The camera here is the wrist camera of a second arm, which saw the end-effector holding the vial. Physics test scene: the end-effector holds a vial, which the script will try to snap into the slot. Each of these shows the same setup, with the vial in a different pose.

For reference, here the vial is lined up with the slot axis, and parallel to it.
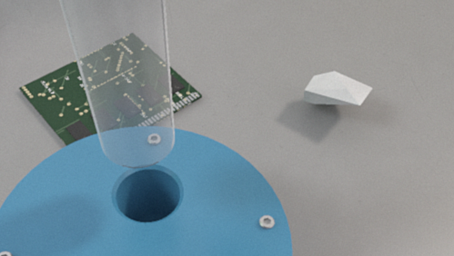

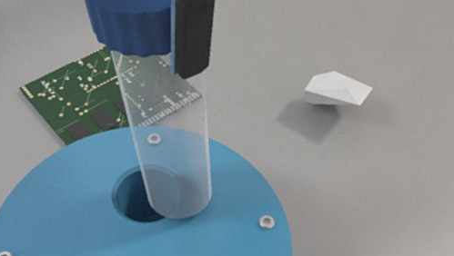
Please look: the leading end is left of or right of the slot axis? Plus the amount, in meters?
right, 0.012 m
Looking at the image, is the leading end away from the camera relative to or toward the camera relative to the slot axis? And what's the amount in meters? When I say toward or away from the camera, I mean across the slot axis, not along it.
toward, 0.004 m
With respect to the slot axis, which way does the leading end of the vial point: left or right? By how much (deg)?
right, 3 degrees
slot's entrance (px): x=147, y=192
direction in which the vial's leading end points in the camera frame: [0.05, 0.57, 0.82]
